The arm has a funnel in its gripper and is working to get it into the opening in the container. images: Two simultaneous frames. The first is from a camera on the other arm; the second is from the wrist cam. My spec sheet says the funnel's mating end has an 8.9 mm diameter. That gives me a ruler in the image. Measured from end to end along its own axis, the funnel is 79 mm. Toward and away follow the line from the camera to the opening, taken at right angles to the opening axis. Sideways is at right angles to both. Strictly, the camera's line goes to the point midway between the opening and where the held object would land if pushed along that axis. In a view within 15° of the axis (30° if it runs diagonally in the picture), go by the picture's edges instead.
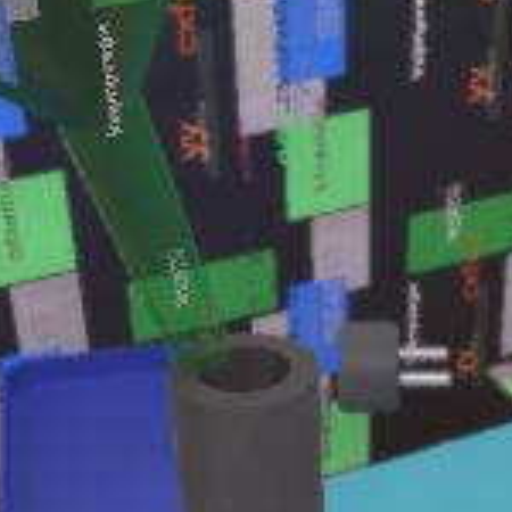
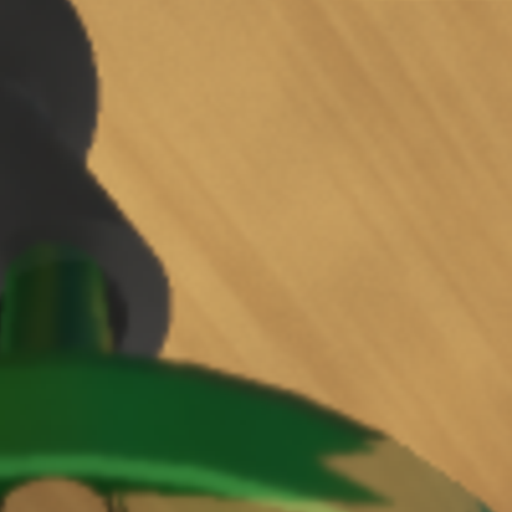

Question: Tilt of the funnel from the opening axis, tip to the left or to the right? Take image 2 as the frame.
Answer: right
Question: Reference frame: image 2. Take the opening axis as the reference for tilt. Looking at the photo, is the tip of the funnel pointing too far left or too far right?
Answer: It's pointing too far right.
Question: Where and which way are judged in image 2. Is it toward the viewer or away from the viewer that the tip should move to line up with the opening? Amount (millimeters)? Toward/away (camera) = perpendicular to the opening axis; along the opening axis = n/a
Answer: 4.6 mm away
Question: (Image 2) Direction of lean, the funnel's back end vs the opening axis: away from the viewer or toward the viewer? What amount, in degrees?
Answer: 16° toward
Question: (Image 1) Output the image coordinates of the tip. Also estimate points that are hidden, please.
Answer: (201, 352)
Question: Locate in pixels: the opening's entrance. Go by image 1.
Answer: (243, 368)
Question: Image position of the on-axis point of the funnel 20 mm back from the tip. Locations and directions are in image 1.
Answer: (147, 223)
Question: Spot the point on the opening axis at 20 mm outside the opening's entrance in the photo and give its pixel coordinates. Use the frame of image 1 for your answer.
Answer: (233, 206)
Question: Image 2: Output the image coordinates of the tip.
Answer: (54, 288)
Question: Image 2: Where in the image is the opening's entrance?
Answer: (55, 330)
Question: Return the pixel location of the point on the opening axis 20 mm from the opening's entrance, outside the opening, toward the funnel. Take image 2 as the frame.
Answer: (157, 477)
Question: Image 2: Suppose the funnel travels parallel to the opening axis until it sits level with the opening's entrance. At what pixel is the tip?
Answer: (44, 274)
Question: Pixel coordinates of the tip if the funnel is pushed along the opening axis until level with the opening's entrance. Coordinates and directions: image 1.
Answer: (203, 367)
